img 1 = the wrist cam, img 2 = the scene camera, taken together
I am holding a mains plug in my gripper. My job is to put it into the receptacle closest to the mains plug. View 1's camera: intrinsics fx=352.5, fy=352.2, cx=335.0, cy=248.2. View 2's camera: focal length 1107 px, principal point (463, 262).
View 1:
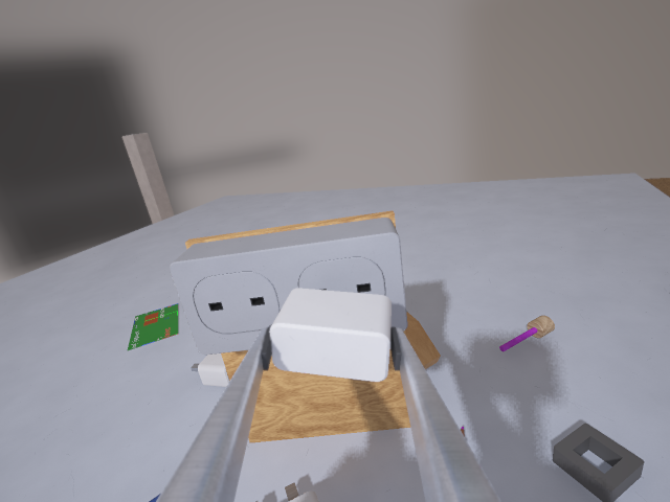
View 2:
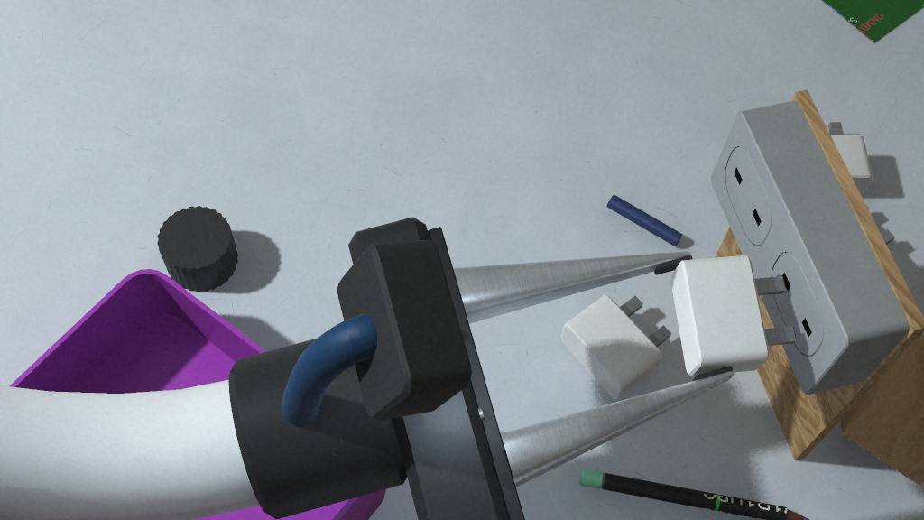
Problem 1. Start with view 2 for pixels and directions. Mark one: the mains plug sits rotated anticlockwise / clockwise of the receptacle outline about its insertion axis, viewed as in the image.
clockwise

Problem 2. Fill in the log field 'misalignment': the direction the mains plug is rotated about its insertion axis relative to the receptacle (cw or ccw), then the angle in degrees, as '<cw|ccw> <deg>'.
cw 8.6

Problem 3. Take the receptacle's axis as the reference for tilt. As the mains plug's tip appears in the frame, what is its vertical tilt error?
Tip tilted down

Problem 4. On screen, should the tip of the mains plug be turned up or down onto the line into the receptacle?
up

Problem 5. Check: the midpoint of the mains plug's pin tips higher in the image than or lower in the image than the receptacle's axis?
Lower

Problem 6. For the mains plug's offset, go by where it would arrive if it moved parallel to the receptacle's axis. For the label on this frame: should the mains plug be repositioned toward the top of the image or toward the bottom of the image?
Top

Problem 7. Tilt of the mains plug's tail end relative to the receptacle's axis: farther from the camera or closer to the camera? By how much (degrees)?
3.6 deg farther
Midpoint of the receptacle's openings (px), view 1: (342, 290)
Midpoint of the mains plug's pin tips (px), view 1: (344, 294)
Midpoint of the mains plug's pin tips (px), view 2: (788, 309)
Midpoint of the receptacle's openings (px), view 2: (796, 304)
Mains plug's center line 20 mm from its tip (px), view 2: (742, 313)
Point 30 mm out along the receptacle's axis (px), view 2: (729, 320)
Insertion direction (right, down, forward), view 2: [0.97, -0.21, 0.15]
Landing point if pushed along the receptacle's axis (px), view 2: (797, 307)
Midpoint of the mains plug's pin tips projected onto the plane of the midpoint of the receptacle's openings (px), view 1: (344, 291)
